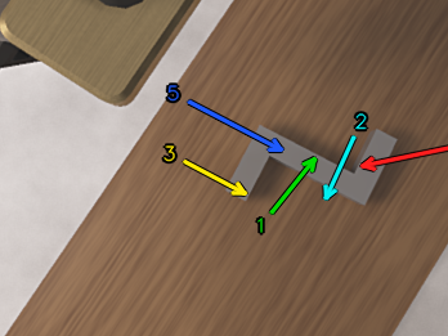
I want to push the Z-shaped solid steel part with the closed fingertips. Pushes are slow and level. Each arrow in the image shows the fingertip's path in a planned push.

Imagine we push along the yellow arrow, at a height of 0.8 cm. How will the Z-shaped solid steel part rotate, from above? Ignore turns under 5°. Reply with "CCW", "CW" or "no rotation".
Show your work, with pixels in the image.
The push goes from [185, 161] to [244, 193].
In the image, it goes mostly right.
The center of mass is at [310, 165].
The push's line passes below the center of mass.
Pushing right, below the center of mass, turns it counterclockwise.
Answer: CCW
